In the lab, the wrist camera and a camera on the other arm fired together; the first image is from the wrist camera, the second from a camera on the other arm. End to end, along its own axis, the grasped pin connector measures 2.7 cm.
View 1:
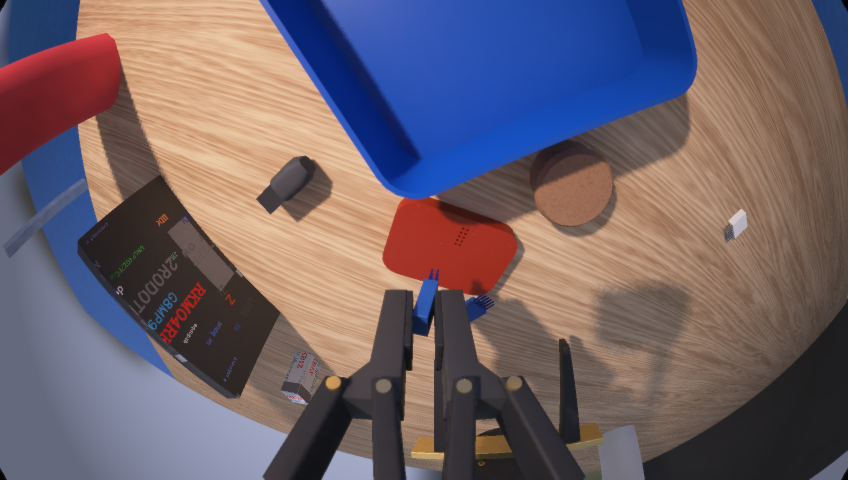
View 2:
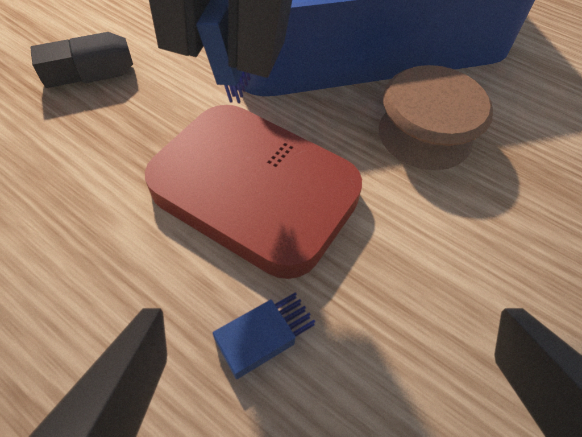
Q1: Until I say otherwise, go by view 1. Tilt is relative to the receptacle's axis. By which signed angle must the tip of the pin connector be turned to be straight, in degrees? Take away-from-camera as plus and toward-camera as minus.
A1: +3°
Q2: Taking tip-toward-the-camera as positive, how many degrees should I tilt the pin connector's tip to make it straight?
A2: -3 degrees
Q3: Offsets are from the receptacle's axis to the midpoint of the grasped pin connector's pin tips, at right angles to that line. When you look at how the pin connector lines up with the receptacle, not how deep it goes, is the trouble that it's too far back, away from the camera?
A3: Yes
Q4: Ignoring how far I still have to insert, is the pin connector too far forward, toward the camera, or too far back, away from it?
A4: It's too far back.
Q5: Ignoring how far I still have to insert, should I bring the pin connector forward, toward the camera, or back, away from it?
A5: I should bring it forward.
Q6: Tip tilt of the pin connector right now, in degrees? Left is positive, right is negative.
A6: -9°
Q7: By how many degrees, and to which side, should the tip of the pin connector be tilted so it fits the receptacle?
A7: 9° to the left
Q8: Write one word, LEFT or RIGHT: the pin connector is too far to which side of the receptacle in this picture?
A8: LEFT
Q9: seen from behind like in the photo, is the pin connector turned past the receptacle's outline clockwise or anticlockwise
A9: anticlockwise
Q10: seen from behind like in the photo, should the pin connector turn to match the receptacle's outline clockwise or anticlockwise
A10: clockwise
